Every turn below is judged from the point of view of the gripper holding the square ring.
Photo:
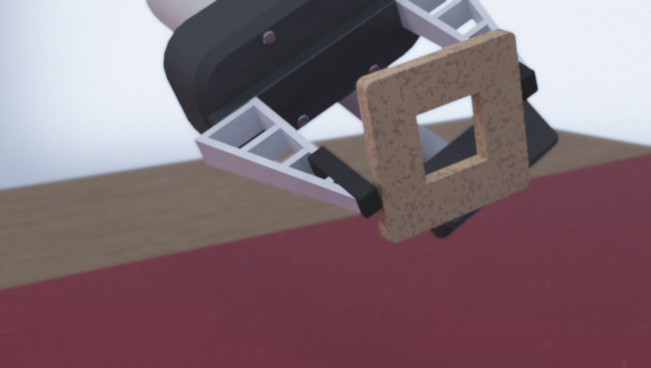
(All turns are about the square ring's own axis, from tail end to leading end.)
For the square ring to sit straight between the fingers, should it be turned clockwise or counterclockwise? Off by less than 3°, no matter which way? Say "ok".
Clockwise
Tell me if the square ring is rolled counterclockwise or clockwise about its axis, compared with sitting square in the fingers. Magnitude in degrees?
15° counterclockwise
